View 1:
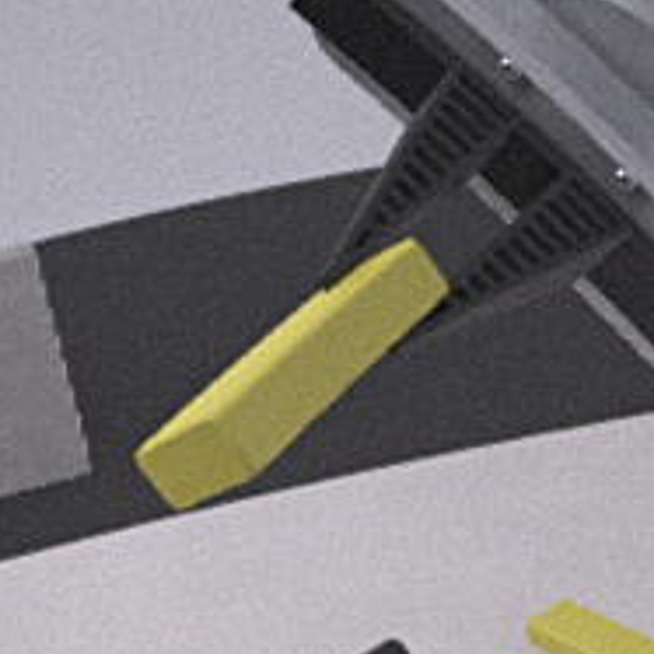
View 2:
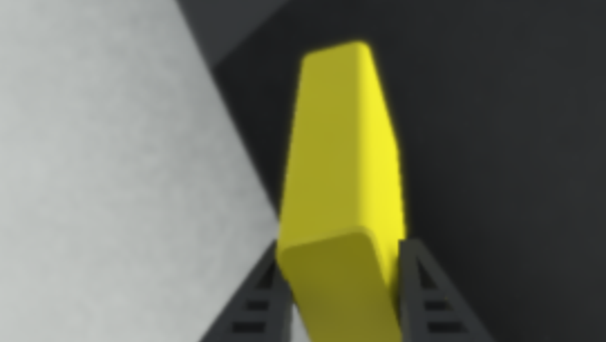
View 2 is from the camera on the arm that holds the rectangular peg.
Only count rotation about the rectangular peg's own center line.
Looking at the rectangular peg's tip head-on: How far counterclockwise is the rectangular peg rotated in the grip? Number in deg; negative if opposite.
-15
